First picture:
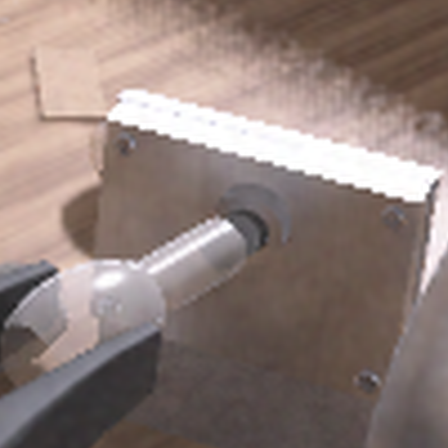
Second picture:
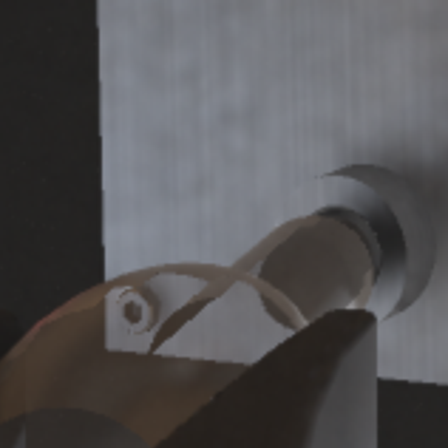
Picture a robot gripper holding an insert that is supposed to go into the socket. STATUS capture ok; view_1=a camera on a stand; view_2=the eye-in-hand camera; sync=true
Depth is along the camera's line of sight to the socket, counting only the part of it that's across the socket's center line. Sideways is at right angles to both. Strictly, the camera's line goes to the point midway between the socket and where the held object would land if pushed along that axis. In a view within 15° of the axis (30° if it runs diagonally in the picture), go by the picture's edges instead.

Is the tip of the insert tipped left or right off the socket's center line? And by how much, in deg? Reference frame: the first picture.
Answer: Right, 18°
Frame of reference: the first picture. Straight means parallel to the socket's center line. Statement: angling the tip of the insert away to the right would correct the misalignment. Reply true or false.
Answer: false
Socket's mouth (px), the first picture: (246, 230)
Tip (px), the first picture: (243, 233)
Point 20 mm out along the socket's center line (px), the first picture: (217, 273)
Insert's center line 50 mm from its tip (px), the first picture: (99, 320)
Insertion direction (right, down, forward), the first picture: [0.37, -0.38, 0.85]
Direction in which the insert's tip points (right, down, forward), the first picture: [0.65, -0.29, 0.70]
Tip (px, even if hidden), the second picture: (329, 259)
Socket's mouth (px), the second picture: (338, 254)
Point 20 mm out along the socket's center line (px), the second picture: (226, 305)
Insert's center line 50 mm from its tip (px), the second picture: (171, 417)
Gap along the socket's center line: 1.7 mm
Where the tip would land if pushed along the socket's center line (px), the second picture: (338, 255)
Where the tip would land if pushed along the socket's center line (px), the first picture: (246, 230)
